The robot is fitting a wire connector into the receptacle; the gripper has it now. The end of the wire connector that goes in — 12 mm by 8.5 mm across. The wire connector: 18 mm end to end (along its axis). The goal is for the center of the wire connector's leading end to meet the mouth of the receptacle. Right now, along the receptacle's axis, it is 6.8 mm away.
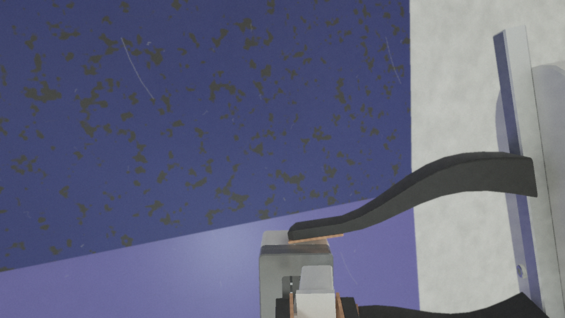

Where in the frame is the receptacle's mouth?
(296, 295)

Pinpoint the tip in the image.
(318, 285)

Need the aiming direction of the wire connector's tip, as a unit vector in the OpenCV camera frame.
[0.11, -0.12, 0.99]

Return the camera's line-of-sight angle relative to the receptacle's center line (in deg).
26 deg

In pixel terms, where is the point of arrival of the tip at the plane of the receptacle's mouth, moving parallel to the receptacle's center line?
(315, 275)

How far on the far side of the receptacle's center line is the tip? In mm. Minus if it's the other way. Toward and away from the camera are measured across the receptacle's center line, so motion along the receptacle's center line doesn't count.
-5.4

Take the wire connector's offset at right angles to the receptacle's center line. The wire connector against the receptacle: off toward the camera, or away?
toward the camera

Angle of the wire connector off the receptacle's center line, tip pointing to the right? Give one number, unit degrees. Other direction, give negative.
6

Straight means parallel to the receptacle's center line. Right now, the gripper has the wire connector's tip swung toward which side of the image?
Right

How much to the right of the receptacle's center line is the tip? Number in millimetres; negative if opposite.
6.6

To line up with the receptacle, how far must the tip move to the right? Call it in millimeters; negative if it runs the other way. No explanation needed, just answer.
-6.6

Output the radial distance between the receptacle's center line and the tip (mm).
8.6 mm
